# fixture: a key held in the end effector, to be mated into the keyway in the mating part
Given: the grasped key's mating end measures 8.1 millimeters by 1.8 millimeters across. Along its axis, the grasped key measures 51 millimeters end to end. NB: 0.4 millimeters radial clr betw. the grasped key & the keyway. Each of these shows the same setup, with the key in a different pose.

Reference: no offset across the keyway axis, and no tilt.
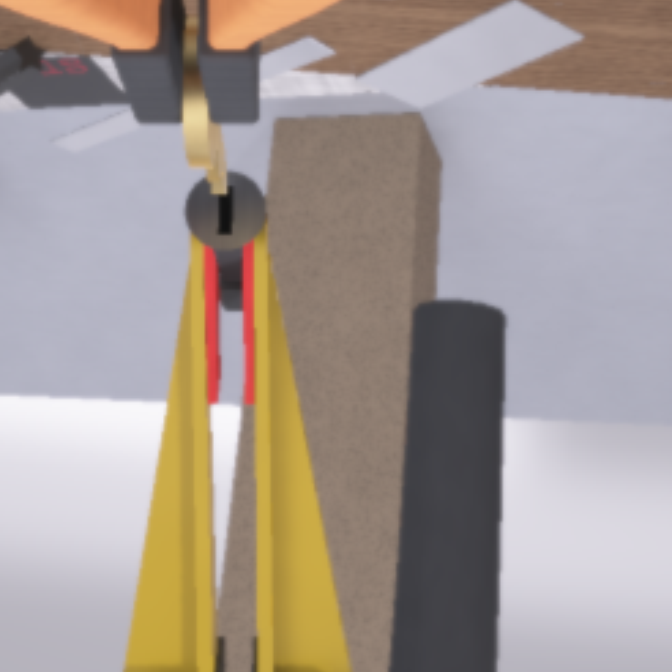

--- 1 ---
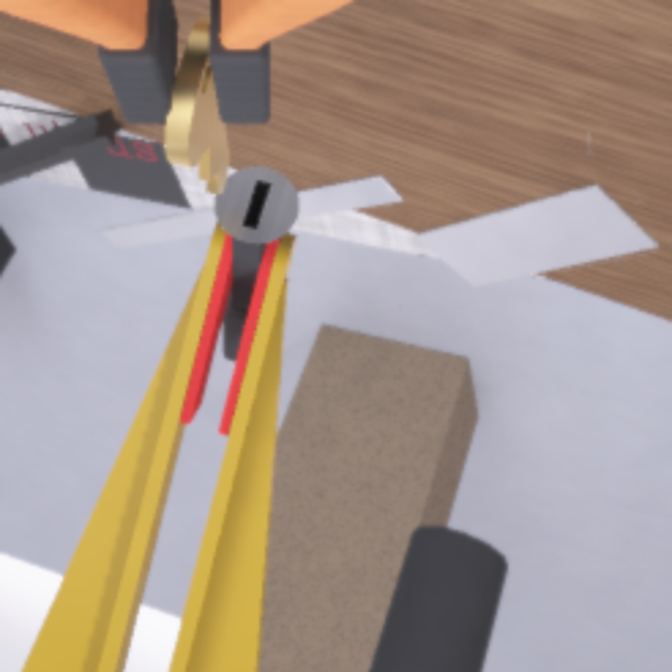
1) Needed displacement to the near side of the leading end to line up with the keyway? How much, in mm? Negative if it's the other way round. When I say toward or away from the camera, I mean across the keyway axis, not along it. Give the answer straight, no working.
-0.2

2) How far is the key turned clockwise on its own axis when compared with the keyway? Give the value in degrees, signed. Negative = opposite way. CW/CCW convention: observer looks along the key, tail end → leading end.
-1

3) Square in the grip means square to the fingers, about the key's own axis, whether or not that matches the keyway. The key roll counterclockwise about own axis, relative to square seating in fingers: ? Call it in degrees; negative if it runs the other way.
-14

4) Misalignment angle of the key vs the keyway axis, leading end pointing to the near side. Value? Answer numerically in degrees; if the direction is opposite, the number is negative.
-11
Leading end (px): [219, 186]
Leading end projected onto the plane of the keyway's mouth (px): [219, 204]

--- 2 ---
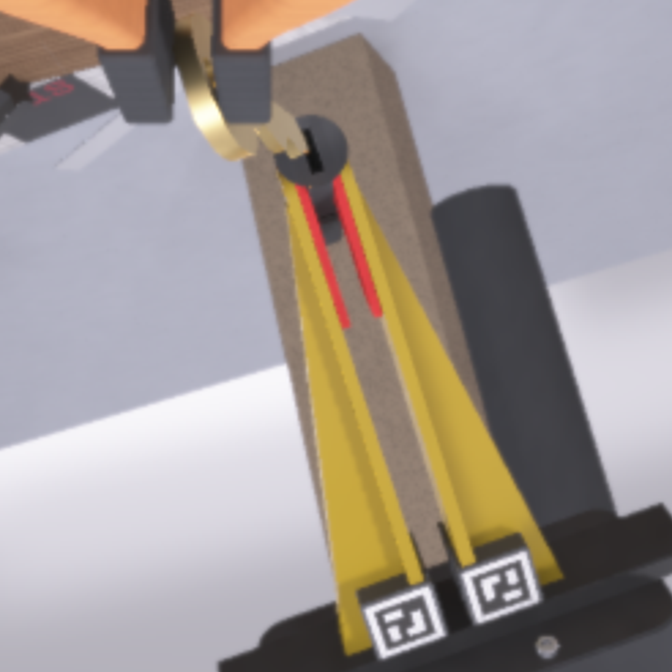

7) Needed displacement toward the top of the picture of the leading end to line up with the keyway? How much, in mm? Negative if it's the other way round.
6.8

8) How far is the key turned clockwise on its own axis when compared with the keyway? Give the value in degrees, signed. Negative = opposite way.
1

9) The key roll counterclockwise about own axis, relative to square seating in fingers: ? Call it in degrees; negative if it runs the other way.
18

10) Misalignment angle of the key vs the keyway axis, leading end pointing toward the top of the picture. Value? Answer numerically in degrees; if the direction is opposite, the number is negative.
5
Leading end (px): [300, 145]
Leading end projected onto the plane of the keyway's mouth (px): [307, 186]
